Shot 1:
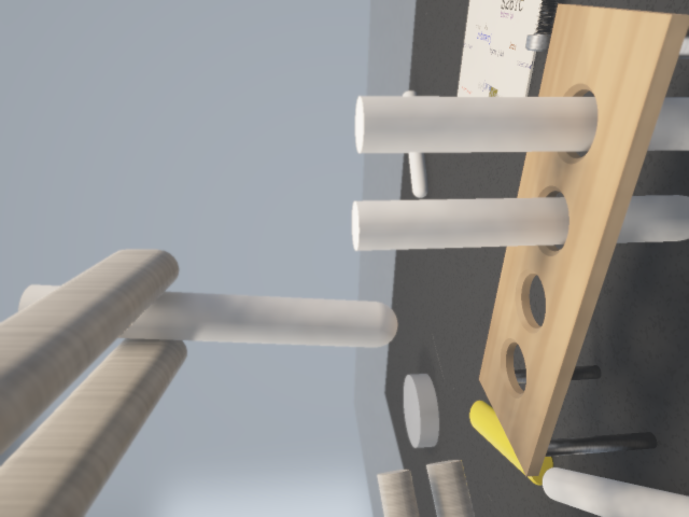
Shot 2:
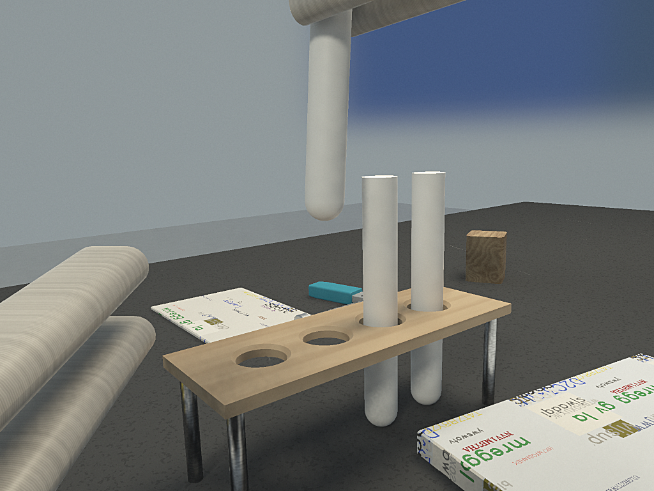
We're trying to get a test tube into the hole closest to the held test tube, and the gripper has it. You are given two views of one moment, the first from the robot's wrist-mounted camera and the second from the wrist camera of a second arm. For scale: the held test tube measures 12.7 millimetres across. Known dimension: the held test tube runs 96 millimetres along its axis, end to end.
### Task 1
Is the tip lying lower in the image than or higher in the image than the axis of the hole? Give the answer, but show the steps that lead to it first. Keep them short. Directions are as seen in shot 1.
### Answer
Tip at [396, 325], hole at [529, 301]
Gap along the axis ≈ 40.8 mm
Pushed straight in, it lands at [534, 319]
Its miss has a component of 18.2 px down in the image
Scale that way ≈ 3.44 px/mm
Offset = 18.2 / 3.44 = 5.3 mm
Answer: Lower
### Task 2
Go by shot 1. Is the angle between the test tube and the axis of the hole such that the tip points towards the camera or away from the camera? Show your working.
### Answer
Tip at [396, 325]
50 mm back along its center line: [215, 317]
If it were straight, that would be at [215, 333]
The difference has a component of 1.2 px towards the camera
At about 0.59 px/mm, that's 1.2 / 0.59 = 2.0 mm
Its rear end leans asin(2.0 / 50) = 2° that way, so its tip points away from the camera
Answer: Away
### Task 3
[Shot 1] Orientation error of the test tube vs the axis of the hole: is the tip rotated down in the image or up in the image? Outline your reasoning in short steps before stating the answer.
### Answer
Tip at [396, 325]
50 mm back along its center line: [215, 317]
If it were straight, that would be at [215, 333]
The difference has a component of 16.2 px up in the image
At about 3.73 px/mm, that's 16.2 / 3.73 = 4.3 mm
Its rear end leans asin(4.3 / 50) = 5° that way, so its tip points down in the image
Answer: Down
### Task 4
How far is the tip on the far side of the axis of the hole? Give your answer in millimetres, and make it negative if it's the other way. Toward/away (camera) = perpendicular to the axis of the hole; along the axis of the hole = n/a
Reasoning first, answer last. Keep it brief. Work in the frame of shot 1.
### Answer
Shot 1: tip at [396, 325], hole at [529, 301]
Shot 2: tip at [323, 220], hole at [325, 335]
Let g be the gap along the axis, d the offset away from shot 1's camera, and s the offset downward in shot 1
s ≈ 5.3 mm
In shot 1 it looks 35.7 mm out along the axis: 0.9 g + 0.44 d - 0.01 s = 35.7
In shot 2 it looks 0.3 mm across the axis (right is positive): -0.96 d - 0.27 s = 0.3
Solving: g = 40.6 mm, d = -1.8 mm
Answer: -1.8
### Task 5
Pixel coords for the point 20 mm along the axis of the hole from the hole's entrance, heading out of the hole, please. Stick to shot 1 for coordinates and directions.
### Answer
[464, 303]
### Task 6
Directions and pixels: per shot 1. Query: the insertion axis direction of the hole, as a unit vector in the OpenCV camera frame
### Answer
[0.99, -0.03, 0.10]
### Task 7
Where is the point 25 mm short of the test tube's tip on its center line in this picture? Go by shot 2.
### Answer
[326, 141]
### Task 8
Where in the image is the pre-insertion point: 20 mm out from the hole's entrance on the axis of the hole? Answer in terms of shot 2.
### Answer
[324, 279]
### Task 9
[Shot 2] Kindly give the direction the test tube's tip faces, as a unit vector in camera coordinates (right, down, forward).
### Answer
[-0.03, 0.99, 0.12]
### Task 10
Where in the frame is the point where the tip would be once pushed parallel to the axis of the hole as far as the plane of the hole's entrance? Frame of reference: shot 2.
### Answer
[327, 341]
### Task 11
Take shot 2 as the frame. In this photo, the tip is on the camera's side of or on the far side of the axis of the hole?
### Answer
Camera's side
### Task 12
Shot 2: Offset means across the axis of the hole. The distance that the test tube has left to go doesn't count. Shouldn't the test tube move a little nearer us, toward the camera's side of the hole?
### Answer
No
